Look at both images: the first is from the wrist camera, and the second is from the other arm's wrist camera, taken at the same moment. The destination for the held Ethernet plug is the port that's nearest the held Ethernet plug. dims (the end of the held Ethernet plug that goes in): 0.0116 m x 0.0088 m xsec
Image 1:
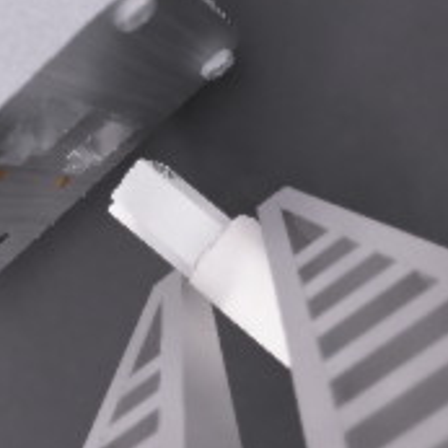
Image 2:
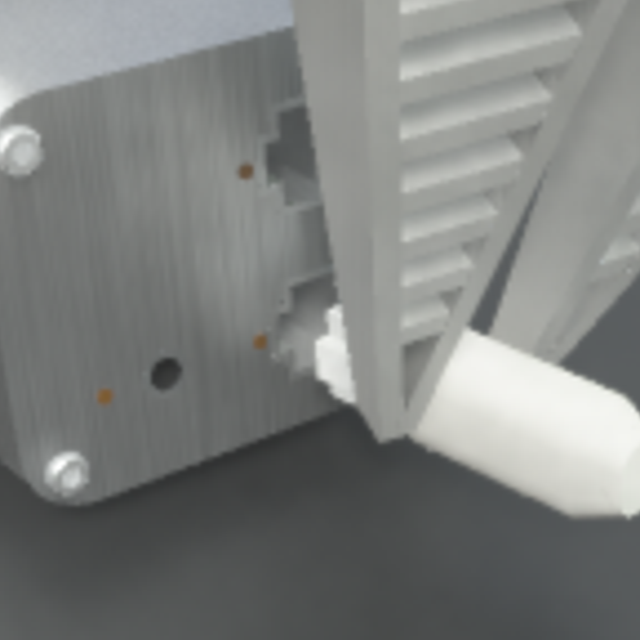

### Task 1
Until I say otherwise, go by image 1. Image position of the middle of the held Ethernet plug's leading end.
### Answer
x=136, y=179
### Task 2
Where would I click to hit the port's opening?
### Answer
x=105, y=141
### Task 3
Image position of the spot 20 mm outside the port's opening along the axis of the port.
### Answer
x=195, y=250
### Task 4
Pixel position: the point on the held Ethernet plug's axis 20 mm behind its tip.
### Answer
x=246, y=270
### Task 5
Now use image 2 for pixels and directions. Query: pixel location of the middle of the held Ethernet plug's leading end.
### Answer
x=346, y=342
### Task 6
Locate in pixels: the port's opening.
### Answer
x=315, y=321
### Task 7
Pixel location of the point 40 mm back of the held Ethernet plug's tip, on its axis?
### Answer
x=595, y=455
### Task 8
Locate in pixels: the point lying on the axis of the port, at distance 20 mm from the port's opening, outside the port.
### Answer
x=408, y=383
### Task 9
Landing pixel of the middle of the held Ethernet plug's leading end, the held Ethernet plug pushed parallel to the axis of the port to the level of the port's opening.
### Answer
x=315, y=321
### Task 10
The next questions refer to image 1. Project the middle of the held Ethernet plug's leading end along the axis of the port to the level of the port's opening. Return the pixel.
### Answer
x=105, y=141
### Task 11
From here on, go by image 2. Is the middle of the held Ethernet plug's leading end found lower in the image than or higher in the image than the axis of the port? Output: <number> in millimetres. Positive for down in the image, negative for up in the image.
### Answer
0.0
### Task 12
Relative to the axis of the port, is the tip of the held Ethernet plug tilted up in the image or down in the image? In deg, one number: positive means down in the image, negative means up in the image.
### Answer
7
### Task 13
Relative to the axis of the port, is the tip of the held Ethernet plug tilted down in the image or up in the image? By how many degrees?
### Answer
down, 7°
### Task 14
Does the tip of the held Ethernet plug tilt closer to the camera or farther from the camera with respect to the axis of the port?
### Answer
closer
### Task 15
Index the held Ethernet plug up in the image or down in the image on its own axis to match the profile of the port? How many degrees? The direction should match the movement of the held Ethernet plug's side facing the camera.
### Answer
0°
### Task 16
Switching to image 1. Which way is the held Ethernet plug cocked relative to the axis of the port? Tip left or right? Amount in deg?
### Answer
left, 10°
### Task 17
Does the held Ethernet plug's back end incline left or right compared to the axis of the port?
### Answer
right
